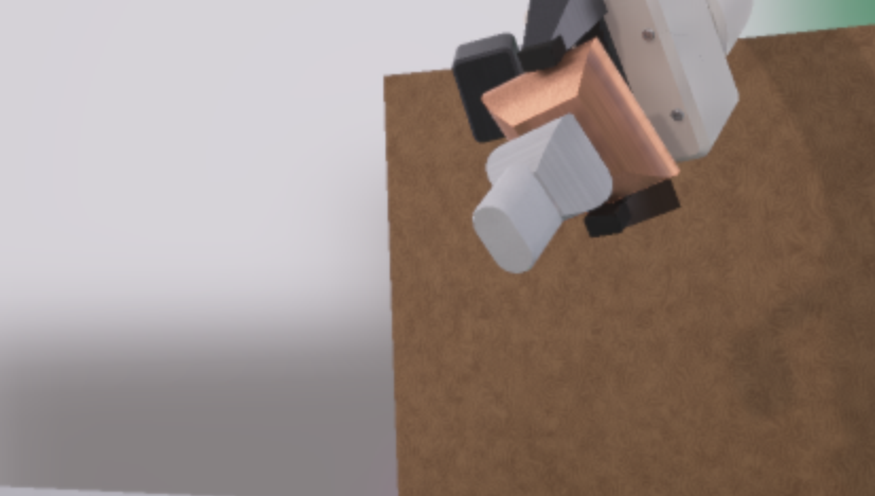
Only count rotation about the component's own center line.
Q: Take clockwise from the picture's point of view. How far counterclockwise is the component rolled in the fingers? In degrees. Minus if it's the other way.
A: 12
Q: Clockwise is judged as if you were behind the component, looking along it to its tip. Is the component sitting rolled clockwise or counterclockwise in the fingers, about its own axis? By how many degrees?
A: clockwise, 12°
